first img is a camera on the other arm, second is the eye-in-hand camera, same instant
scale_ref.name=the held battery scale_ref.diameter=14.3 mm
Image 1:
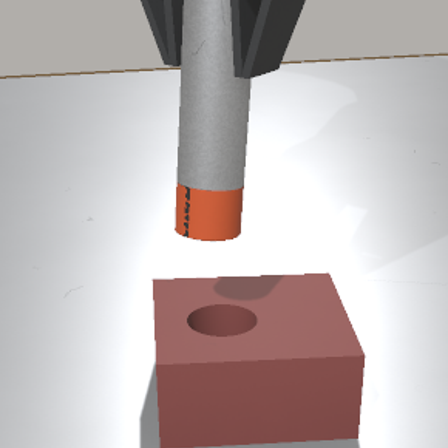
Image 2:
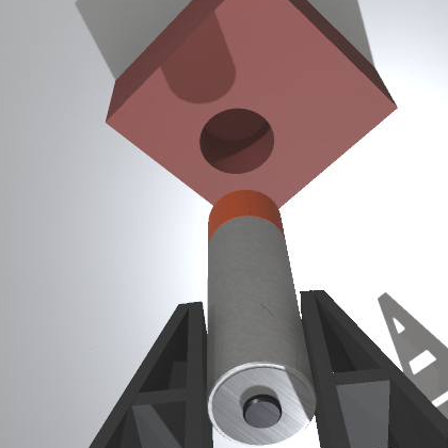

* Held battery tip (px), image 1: (207, 232)
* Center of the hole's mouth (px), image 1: (222, 319)
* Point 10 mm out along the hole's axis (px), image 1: (221, 280)
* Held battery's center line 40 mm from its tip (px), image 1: (218, 37)
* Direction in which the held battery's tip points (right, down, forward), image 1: [-0.08, 0.91, 0.42]
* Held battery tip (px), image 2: (244, 221)
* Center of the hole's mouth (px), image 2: (237, 142)
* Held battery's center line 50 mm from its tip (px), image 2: (261, 407)
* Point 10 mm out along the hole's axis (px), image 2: (239, 165)
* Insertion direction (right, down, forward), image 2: [-0.05, -0.51, 0.86]
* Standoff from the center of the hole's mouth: 23.3 mm
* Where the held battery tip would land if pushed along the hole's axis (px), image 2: (238, 161)
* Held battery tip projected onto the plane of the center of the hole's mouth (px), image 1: (209, 327)
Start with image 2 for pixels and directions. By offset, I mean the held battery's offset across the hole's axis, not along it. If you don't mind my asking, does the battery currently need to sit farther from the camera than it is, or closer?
closer
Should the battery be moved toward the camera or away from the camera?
toward the camera
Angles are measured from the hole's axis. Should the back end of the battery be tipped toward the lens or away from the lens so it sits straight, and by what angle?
Away from the lens, 7°
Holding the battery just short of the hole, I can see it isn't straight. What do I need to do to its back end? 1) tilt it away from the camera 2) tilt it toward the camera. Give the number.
1
